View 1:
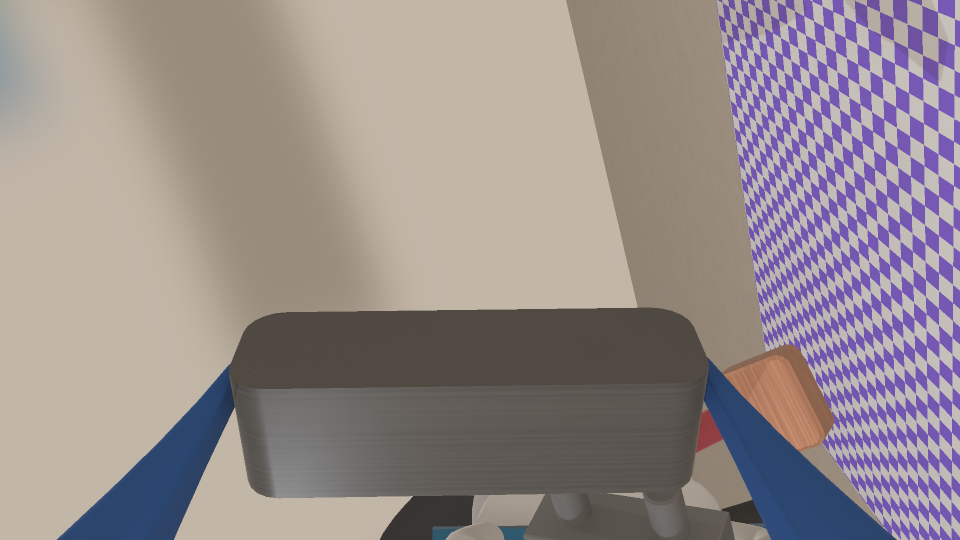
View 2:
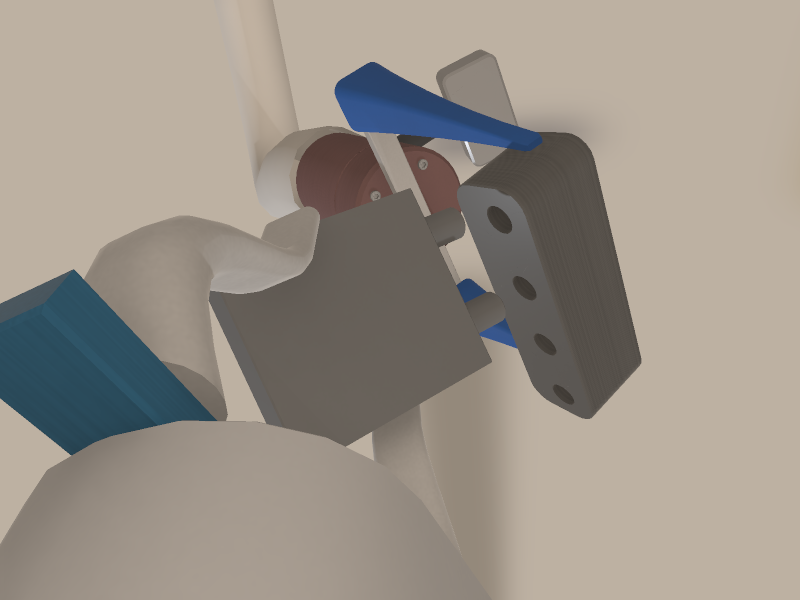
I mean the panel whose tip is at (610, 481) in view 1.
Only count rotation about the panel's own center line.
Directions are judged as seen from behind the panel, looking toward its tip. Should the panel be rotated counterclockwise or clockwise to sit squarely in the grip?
Clockwise
